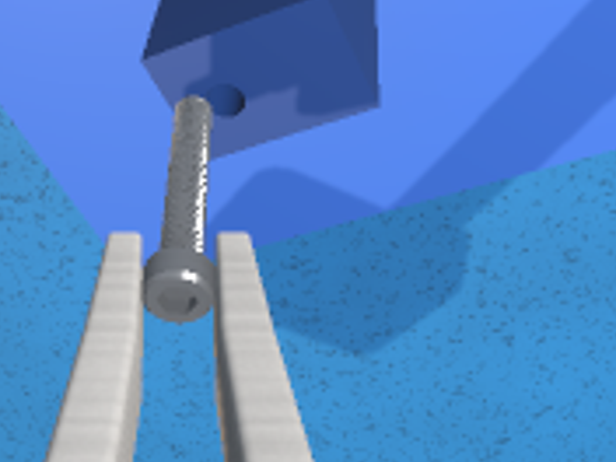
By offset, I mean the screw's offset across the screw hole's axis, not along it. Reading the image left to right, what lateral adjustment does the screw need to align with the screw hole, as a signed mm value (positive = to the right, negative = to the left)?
+4.6 mm
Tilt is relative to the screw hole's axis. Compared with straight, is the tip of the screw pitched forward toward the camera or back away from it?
The tip is pitched back away from the camera.
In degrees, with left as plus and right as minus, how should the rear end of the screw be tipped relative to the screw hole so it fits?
+4°
